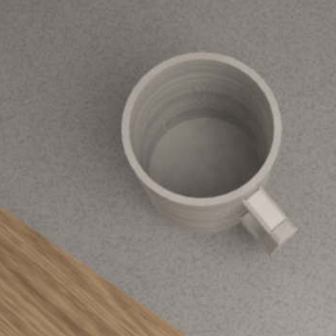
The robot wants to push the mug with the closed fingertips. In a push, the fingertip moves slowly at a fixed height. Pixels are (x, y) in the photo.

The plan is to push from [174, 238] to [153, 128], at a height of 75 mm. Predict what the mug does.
It slides, and turns clockwise by about 45° (seen from above).

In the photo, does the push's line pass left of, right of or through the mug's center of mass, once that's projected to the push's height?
Left of it
